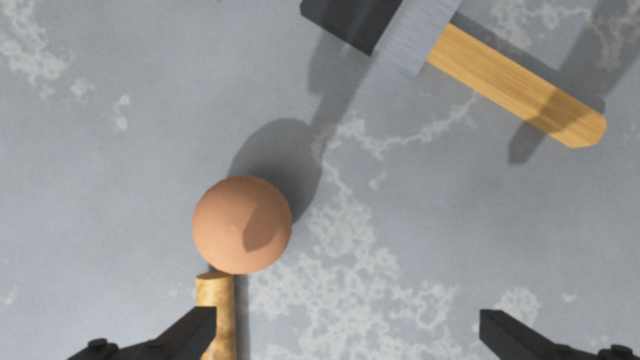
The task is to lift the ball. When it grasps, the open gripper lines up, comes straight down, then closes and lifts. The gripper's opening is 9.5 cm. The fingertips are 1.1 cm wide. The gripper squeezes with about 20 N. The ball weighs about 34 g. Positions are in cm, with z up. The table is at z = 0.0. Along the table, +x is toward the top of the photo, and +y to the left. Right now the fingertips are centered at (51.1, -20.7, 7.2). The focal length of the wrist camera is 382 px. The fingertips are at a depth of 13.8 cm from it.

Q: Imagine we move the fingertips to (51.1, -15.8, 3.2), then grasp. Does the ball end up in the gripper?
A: No.

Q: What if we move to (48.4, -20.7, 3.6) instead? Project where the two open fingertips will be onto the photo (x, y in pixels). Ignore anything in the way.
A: (238, 351) and (446, 353)

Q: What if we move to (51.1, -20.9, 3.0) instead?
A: (245, 289) and (447, 291)

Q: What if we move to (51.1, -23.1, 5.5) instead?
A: (288, 306) and (523, 309)

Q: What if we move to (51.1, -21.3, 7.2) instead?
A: (233, 321) and (496, 324)
